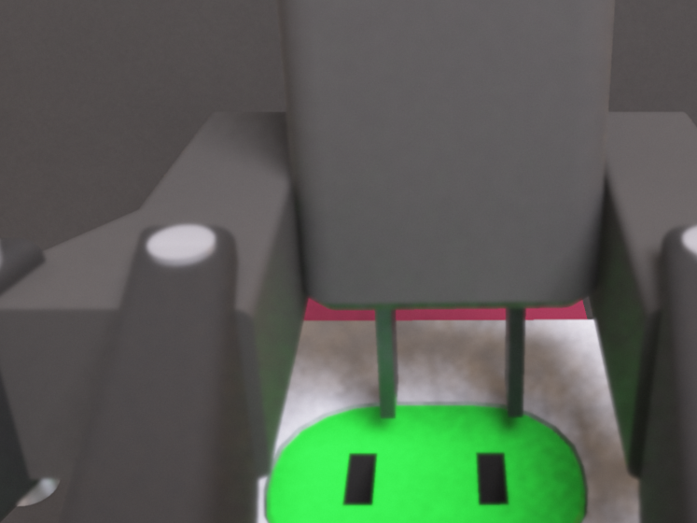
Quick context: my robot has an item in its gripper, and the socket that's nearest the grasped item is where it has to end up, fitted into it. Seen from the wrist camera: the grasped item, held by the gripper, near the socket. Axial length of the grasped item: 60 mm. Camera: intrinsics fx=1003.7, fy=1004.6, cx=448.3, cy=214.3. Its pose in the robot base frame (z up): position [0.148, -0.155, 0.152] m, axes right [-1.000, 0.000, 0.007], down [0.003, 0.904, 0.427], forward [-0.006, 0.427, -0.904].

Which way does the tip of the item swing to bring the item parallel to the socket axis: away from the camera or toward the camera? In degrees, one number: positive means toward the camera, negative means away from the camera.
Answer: 1

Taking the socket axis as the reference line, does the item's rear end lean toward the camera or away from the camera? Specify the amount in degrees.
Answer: Toward, 1 degree

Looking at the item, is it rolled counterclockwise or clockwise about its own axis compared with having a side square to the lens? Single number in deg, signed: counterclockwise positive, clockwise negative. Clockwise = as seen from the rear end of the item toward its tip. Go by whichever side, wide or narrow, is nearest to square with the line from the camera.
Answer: 0

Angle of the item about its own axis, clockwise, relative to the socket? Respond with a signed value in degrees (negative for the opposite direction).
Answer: 0

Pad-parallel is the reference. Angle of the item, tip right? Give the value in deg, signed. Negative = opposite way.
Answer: 1

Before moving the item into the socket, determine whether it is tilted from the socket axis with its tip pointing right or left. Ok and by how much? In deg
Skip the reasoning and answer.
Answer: Right, 1 degree

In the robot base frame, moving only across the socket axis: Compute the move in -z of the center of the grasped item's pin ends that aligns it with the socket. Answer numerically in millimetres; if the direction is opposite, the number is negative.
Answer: -8.1

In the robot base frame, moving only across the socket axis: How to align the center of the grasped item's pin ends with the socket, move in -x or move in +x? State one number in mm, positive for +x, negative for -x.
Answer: 2.5

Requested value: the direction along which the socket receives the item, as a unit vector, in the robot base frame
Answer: [0.00, 1.00, 0.00]

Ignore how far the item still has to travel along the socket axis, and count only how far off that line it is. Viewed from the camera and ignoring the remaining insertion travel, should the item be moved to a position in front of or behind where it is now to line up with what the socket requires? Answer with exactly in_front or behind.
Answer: in_front

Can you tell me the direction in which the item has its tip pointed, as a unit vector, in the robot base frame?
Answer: [-0.01, 1.00, -0.02]

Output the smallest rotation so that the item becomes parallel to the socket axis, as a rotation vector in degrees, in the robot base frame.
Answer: [1, 0, -1]

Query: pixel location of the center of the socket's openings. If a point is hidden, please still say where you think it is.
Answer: (426, 478)

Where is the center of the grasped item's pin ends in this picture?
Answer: (451, 401)

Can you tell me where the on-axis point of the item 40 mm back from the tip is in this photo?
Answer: (446, 17)

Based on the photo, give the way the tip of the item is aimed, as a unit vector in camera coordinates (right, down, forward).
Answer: [0.01, 0.90, 0.44]

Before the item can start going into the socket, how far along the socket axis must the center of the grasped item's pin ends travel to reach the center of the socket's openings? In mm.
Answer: 3.1 mm

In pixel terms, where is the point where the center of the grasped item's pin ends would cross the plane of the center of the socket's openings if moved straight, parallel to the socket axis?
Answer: (451, 426)

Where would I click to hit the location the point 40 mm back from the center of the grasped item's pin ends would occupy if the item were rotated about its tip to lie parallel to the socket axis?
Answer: (452, 15)
